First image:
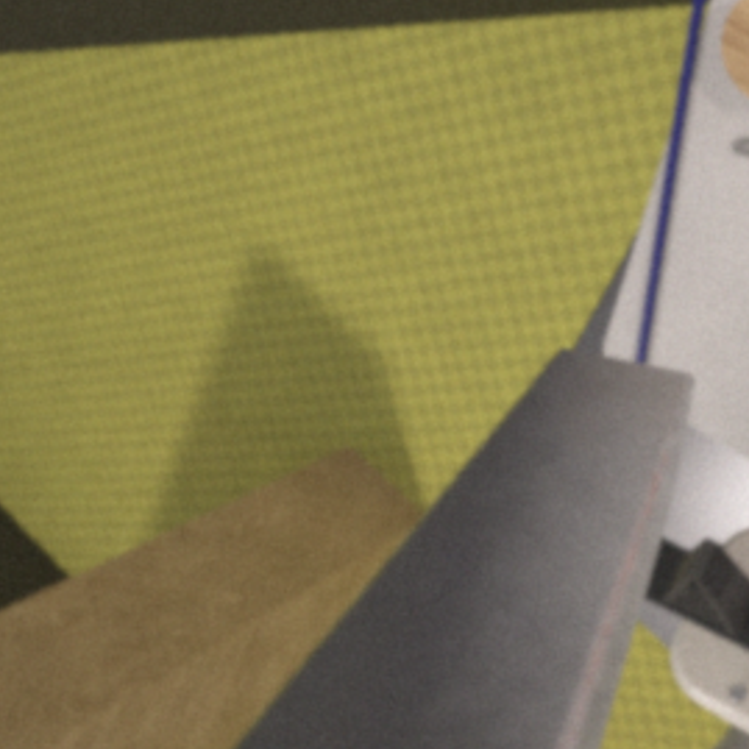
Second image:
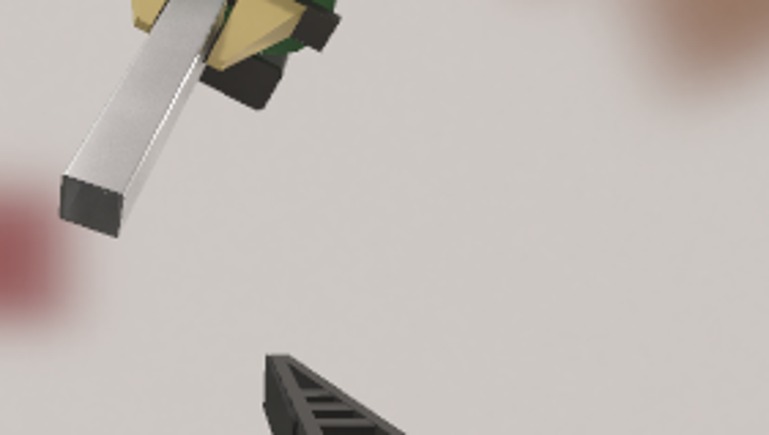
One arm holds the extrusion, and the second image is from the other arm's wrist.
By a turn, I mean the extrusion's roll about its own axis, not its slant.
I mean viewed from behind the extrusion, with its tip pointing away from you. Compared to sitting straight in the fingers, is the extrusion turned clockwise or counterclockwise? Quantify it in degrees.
12° clockwise
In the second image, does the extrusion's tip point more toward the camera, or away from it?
Toward
